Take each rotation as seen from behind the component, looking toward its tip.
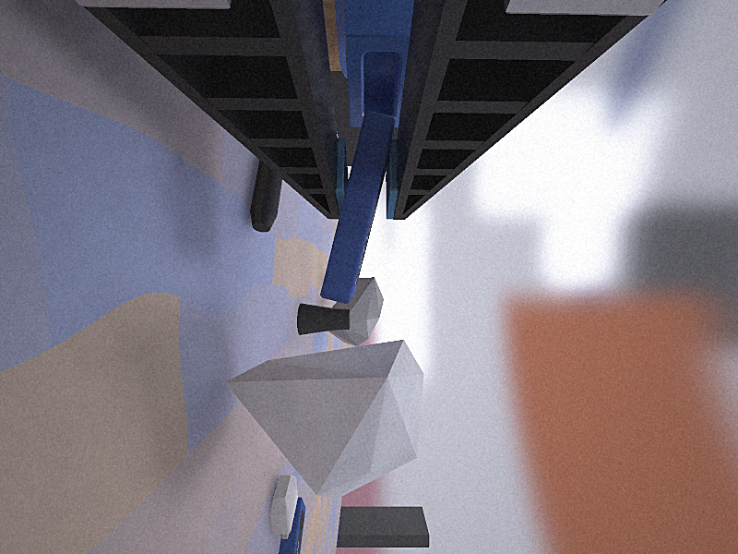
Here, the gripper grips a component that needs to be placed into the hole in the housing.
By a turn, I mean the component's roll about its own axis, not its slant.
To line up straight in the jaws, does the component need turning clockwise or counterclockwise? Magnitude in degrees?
2° clockwise
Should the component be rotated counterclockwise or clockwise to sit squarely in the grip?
Clockwise
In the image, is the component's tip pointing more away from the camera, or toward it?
Away
